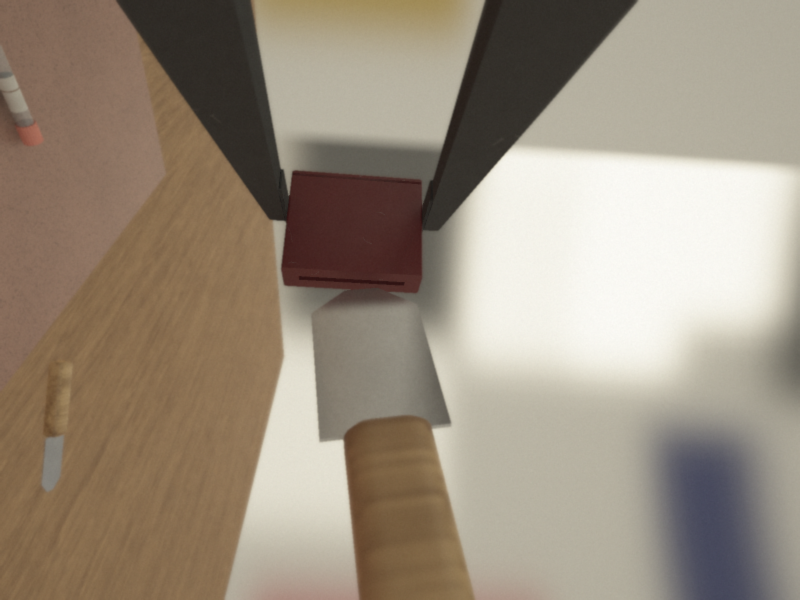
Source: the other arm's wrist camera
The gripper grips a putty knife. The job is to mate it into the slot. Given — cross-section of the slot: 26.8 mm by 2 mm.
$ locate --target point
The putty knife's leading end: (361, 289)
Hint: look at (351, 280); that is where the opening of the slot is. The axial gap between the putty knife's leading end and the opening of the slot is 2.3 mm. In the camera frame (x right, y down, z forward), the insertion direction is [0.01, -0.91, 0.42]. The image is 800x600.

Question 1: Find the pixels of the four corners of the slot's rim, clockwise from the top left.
(298, 276), (404, 282), (403, 285), (299, 279)
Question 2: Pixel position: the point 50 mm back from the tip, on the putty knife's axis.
(390, 457)
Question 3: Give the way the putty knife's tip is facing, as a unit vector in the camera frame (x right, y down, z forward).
[-0.16, -0.63, 0.76]
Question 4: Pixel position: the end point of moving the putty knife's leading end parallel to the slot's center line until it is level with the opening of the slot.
(361, 281)
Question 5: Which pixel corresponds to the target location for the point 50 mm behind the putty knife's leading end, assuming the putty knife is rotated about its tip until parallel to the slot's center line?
(351, 498)
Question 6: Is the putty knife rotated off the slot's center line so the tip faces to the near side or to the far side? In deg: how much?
far side, 26 degrees
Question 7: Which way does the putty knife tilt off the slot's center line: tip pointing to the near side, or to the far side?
far side
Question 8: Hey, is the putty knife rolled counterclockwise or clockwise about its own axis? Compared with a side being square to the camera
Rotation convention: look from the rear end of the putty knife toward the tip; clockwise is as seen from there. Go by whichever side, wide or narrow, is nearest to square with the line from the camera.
clockwise
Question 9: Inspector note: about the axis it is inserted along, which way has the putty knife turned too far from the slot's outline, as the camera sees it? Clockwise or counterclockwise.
counterclockwise
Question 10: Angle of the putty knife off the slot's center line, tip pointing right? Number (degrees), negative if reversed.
-8
